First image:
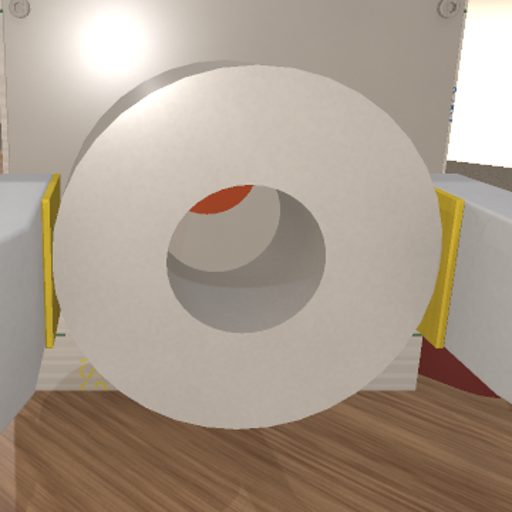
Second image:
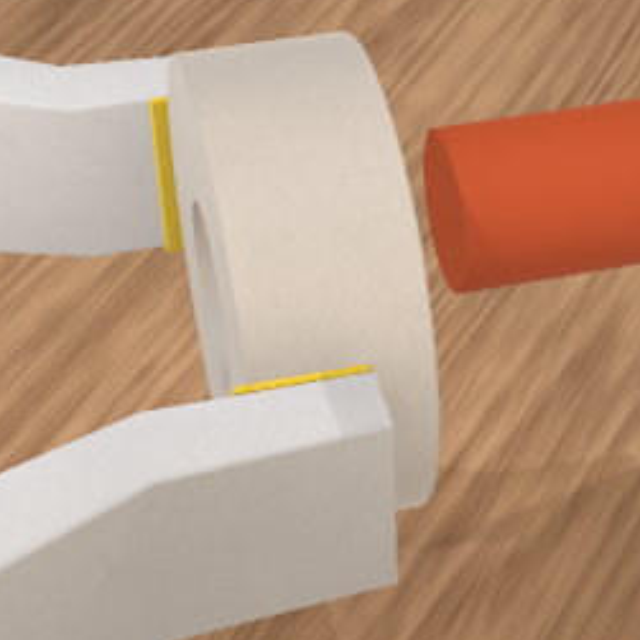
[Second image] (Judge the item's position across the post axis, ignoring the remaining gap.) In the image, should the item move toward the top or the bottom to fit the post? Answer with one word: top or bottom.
top

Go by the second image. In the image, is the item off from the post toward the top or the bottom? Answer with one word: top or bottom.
bottom

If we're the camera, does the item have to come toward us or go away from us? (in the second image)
toward us

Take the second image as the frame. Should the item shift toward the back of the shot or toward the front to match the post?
Toward the front

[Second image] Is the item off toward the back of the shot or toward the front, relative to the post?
Toward the back
